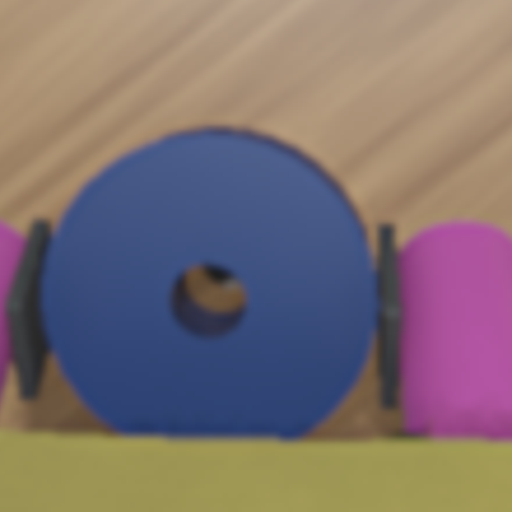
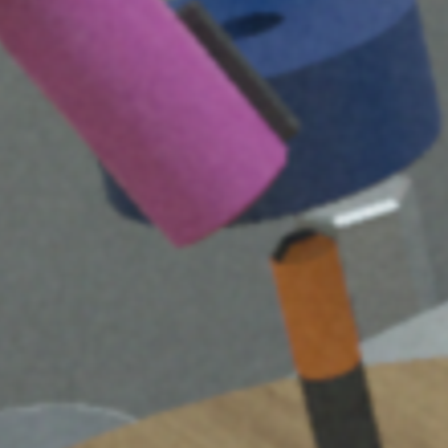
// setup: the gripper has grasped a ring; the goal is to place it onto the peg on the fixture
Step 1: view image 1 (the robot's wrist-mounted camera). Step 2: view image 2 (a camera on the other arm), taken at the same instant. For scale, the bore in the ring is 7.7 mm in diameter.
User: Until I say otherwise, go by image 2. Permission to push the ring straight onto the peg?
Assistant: Yes. It's lined up and straight, so push it straight on.
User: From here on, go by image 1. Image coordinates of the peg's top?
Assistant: (228, 261)
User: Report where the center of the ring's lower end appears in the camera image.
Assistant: (220, 277)
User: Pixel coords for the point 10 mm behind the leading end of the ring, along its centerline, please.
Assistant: (211, 294)
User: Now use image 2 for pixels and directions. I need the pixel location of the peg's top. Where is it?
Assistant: (299, 236)
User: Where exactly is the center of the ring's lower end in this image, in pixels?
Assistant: (276, 157)
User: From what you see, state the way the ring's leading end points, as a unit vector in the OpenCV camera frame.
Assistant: [0.16, 0.94, 0.30]
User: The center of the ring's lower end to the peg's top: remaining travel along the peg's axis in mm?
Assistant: 8.8 mm
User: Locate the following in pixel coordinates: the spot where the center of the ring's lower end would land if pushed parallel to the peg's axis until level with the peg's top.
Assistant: (295, 236)
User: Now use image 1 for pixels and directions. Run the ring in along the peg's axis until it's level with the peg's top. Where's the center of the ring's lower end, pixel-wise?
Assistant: (226, 265)
